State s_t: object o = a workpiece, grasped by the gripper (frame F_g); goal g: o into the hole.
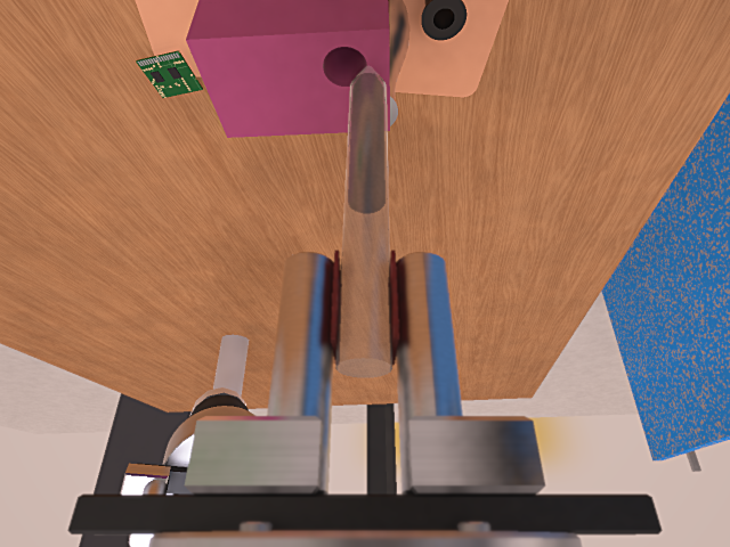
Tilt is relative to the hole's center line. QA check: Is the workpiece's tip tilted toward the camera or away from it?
The tip is tilted 2° away from the camera.
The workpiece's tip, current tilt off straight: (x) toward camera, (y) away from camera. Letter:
y
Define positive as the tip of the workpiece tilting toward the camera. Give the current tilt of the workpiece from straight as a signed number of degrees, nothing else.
-2
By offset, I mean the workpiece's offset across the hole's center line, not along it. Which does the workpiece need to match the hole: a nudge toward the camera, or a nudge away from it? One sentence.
It needs a nudge away from the camera.
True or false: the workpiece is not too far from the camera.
True
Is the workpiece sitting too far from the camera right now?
No
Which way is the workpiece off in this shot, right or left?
It's off to the right.
